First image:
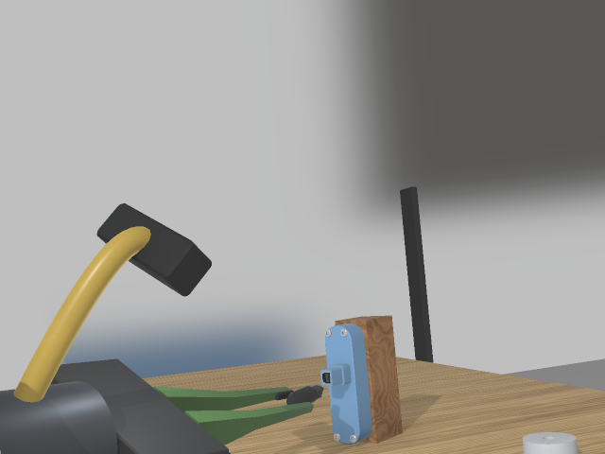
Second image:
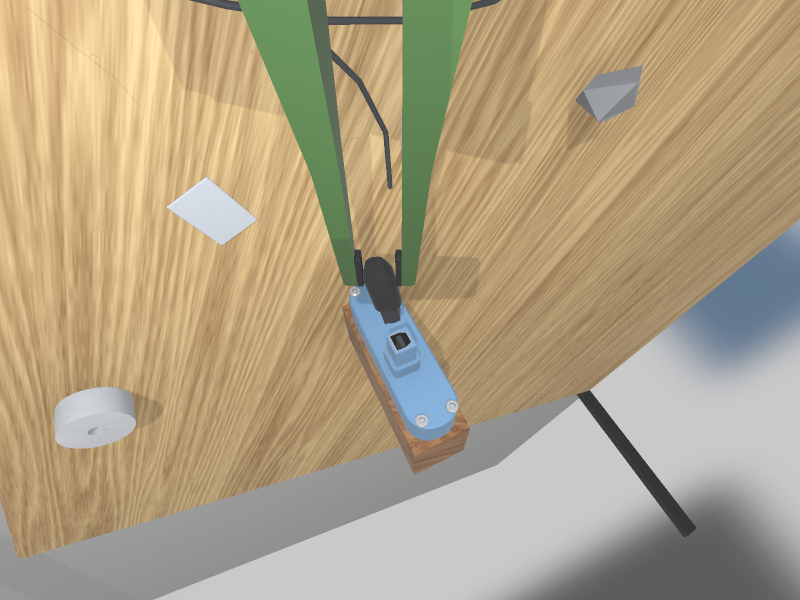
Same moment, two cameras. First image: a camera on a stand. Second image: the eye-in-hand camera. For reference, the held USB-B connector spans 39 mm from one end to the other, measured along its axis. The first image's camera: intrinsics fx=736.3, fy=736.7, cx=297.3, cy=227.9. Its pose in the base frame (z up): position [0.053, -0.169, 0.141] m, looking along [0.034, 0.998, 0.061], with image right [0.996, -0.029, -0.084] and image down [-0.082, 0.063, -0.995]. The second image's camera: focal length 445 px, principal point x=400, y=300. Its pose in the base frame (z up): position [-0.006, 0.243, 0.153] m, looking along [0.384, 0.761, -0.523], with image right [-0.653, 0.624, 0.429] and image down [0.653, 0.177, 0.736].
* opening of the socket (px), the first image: x=326, y=377
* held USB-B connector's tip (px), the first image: x=318, y=390
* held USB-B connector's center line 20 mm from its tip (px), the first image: x=305, y=396
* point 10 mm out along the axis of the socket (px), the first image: x=318, y=380
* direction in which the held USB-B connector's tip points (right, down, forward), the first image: [0.53, -0.03, 0.85]
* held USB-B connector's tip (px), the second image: x=392, y=315
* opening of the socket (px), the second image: x=401, y=340
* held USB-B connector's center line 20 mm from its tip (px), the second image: x=384, y=291
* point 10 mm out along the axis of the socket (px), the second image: x=400, y=329
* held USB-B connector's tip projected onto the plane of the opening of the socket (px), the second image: x=393, y=327
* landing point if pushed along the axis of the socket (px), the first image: x=327, y=387

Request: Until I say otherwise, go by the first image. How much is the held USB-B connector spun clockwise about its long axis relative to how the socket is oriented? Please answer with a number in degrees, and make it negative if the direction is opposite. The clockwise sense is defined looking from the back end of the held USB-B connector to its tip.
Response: 25

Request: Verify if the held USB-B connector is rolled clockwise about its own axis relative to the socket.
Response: yes

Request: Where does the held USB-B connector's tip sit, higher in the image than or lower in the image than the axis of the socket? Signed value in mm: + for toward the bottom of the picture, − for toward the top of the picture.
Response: 7.5

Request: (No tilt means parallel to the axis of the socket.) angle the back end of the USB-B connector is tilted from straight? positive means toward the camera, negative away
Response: +7°

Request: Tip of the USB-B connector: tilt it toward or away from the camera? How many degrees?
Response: Toward, 7°

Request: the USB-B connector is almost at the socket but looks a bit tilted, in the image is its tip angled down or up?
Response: its tip is angled up.

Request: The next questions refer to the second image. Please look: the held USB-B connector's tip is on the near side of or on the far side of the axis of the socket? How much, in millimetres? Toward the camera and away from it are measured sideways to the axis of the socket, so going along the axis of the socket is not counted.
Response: 7.0 mm to the far side
